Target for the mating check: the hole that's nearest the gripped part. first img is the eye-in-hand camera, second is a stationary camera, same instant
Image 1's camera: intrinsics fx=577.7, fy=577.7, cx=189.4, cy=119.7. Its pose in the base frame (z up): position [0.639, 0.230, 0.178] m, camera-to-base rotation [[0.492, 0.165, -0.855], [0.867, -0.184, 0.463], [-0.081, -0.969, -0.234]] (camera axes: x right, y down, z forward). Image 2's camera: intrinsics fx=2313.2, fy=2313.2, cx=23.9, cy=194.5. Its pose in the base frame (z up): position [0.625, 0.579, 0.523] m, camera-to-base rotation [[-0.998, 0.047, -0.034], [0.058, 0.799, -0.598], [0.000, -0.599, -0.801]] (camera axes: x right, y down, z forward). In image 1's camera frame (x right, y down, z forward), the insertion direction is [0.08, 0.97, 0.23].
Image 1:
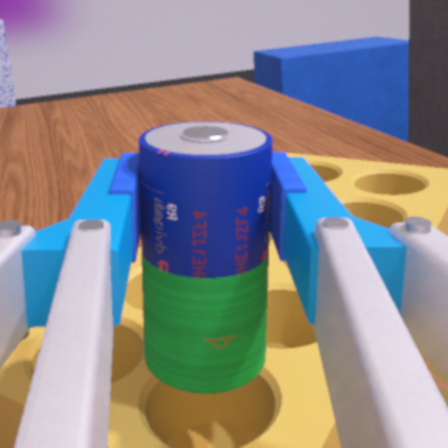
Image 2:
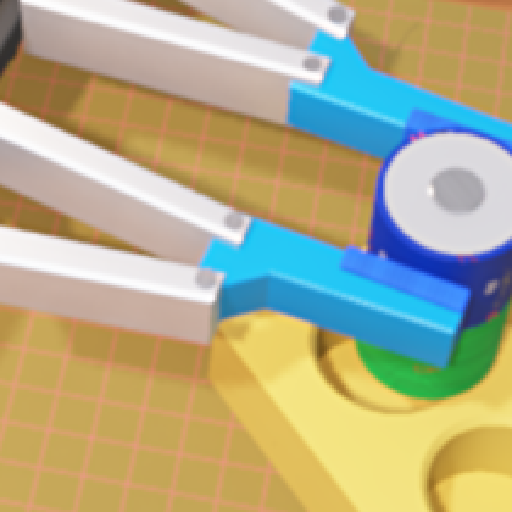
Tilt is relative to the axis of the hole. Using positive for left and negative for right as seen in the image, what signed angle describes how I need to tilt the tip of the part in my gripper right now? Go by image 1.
-4°

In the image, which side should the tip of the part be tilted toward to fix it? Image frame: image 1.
Right

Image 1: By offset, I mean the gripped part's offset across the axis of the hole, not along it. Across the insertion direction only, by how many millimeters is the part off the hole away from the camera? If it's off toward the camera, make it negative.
+8 mm

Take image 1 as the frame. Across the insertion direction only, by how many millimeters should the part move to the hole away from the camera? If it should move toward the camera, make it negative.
-8 mm

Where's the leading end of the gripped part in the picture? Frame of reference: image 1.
(204, 352)

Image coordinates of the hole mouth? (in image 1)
(209, 396)

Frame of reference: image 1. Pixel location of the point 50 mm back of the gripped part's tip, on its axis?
(205, 178)

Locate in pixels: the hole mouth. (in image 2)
(389, 345)

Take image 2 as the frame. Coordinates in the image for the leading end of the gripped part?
(425, 337)

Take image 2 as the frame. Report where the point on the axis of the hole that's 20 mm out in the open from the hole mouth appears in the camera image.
(400, 296)

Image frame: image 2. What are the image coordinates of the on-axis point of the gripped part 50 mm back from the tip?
(450, 220)

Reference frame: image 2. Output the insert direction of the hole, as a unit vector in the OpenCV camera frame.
[0.00, 0.60, 0.80]

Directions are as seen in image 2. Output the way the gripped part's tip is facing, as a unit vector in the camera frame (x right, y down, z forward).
[0.04, 0.54, 0.84]

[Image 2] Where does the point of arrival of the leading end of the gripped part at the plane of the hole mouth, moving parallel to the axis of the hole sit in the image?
(421, 356)

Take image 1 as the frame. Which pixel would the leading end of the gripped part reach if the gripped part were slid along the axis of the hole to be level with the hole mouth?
(207, 377)

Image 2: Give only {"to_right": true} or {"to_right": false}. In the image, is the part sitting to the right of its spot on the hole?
{"to_right": true}

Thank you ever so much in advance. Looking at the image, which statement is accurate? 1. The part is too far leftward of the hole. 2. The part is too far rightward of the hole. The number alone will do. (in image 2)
2

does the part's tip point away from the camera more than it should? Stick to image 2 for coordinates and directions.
yes

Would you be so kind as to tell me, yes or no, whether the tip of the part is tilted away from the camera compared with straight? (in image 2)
Yes
